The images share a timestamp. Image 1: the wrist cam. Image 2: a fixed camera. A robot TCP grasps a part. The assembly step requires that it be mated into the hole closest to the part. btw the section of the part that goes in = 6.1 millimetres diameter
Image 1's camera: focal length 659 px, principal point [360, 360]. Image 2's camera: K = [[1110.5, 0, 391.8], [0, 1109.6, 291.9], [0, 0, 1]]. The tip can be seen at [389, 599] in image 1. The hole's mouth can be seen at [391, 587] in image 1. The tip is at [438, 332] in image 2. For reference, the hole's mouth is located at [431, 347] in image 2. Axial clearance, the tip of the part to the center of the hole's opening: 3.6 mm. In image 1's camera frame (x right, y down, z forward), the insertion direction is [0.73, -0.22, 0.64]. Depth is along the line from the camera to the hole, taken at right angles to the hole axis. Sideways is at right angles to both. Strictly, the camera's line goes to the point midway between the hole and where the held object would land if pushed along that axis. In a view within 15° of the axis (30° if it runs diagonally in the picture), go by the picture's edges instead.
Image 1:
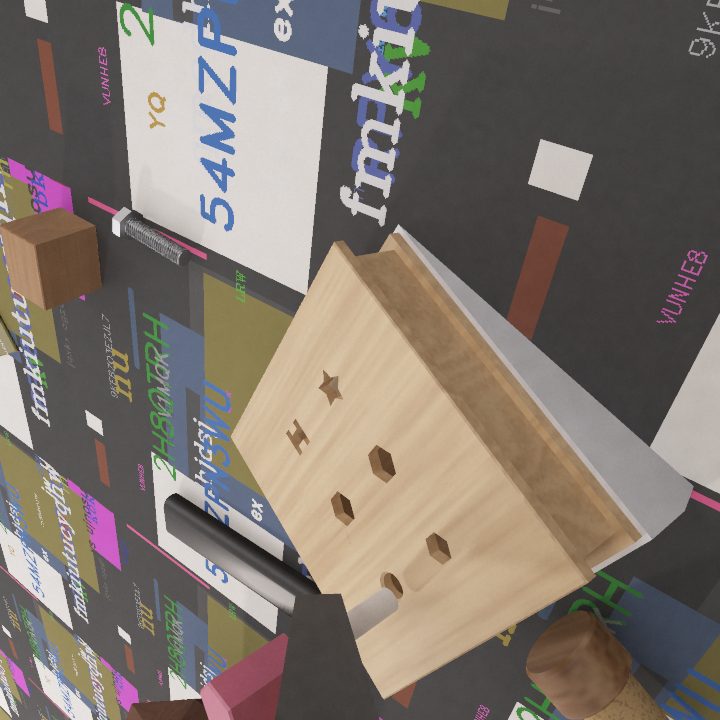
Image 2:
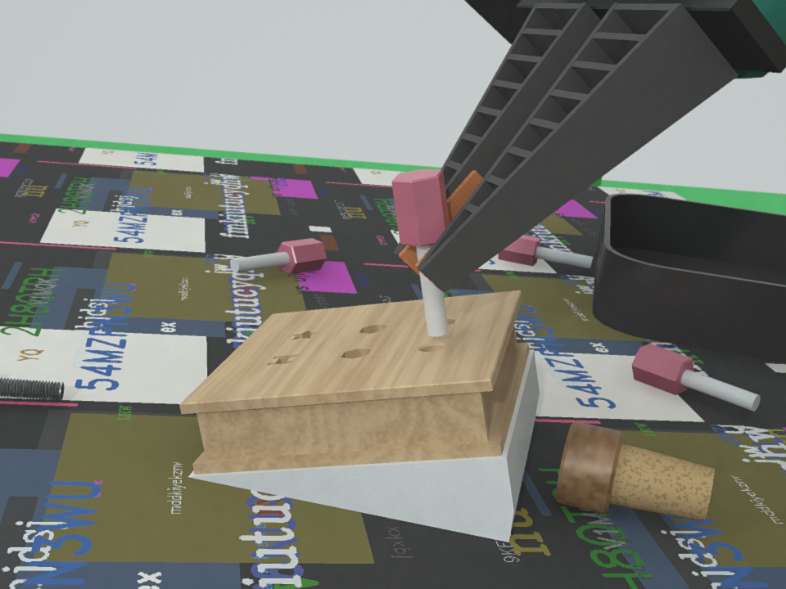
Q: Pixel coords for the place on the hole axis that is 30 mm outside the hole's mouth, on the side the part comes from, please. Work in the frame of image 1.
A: [293, 648]
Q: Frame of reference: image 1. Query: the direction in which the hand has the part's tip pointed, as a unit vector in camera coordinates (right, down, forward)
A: [0.74, -0.27, 0.62]
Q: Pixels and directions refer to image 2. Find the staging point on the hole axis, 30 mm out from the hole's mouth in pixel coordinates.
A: [416, 246]
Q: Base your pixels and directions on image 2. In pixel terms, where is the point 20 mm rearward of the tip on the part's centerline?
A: [429, 266]
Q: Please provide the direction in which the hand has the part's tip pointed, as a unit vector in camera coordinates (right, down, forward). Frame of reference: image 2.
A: [0.14, 0.94, 0.30]
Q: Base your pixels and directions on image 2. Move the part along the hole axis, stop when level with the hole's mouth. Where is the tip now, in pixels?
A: [440, 344]
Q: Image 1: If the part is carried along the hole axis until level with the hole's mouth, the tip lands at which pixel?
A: [399, 592]
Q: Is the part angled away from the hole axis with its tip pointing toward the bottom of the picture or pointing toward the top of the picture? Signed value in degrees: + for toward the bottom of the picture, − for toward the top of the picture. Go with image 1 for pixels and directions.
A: -2
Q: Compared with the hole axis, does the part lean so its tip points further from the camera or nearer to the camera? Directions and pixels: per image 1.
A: nearer
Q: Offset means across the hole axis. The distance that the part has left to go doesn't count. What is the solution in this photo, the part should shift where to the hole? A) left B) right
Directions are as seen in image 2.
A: A
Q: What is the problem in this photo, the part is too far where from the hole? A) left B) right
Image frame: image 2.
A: B
